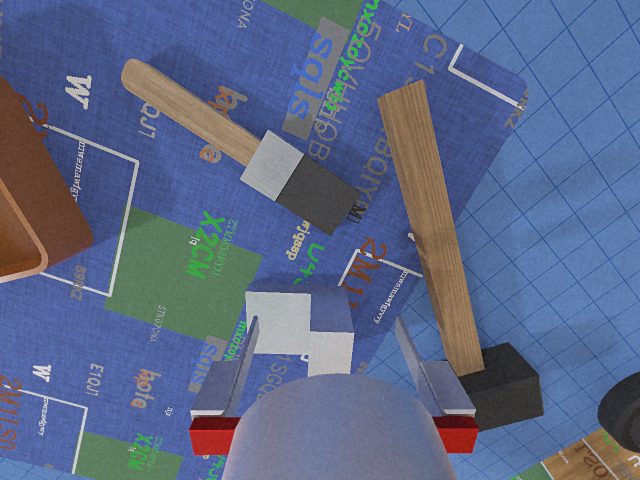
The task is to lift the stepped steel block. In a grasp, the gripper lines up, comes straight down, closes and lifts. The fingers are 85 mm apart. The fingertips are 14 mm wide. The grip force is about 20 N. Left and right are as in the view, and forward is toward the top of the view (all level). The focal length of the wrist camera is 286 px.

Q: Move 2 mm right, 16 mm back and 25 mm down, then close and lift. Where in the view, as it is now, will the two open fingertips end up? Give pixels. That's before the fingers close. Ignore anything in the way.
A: [270, 321] and [387, 322]

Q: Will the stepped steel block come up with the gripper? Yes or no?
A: Yes

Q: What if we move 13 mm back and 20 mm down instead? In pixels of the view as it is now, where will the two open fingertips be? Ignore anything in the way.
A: [265, 322] and [386, 323]

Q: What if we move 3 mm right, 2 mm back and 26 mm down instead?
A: [269, 304] and [389, 304]
